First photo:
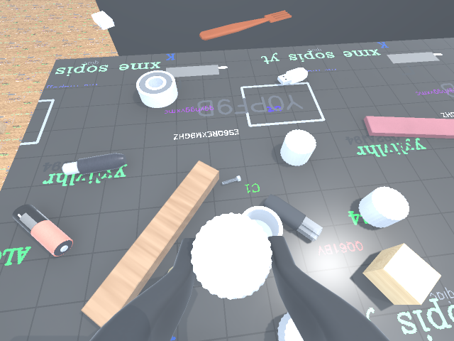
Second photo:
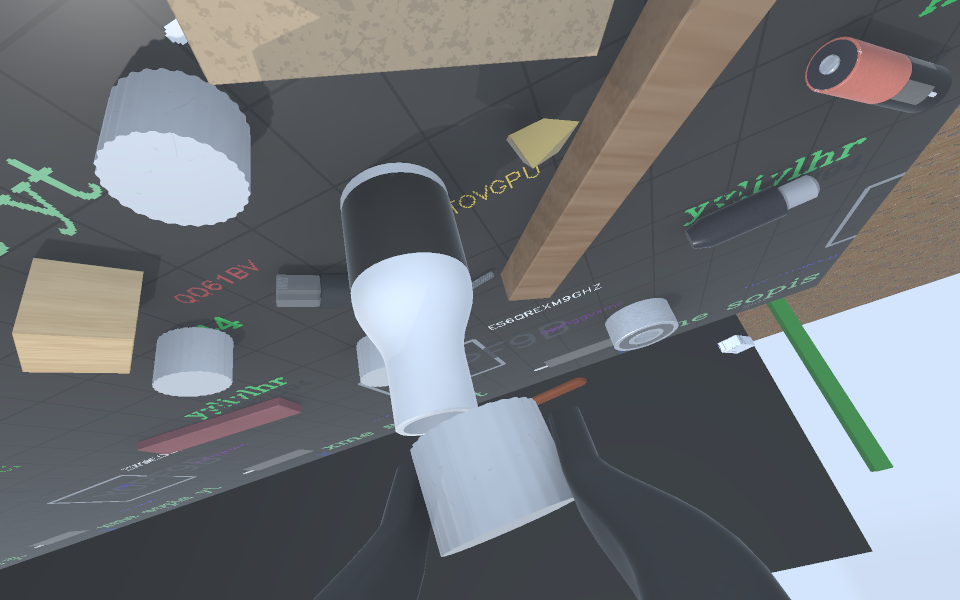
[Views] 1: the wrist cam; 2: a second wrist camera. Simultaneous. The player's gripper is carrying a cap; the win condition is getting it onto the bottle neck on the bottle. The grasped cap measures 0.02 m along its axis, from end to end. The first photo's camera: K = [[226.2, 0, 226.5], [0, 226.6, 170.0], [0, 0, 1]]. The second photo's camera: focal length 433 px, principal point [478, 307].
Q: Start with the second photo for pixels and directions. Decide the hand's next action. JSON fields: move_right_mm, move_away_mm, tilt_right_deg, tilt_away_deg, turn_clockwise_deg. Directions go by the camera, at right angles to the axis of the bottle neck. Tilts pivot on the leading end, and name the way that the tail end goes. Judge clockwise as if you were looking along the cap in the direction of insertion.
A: {"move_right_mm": -7.9, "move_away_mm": 19.0, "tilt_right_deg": -7, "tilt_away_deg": 3, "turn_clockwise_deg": 0}
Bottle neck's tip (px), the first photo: [260, 226]
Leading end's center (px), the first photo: [235, 260]
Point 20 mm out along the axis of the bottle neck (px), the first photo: [267, 212]
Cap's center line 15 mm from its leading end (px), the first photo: [232, 254]
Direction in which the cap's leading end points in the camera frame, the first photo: [0.12, 0.48, 0.87]
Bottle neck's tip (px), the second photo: [438, 423]
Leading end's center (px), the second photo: [474, 428]
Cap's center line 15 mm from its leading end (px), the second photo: [502, 501]
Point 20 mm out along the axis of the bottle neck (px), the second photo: [454, 507]
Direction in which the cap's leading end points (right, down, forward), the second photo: [-0.36, -0.80, 0.48]
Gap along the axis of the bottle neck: 7 mm
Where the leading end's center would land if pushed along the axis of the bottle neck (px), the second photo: [467, 394]
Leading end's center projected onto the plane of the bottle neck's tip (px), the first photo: [235, 262]

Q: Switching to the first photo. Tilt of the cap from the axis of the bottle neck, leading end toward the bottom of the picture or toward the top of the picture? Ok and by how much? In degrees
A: Up, 1°
